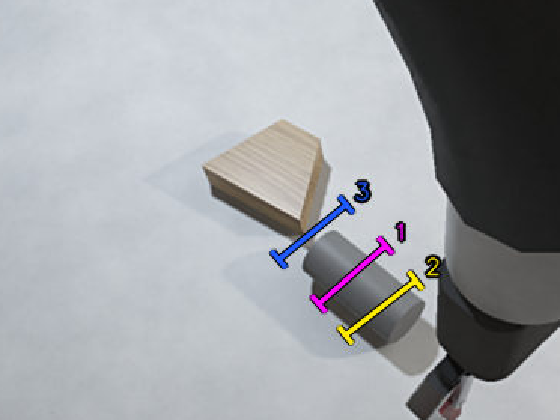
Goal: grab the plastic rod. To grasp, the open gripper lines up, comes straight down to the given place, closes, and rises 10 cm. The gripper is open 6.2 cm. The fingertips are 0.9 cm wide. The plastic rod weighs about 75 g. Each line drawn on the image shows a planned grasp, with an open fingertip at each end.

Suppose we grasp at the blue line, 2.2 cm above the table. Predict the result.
The fingers miss it, and close on air.
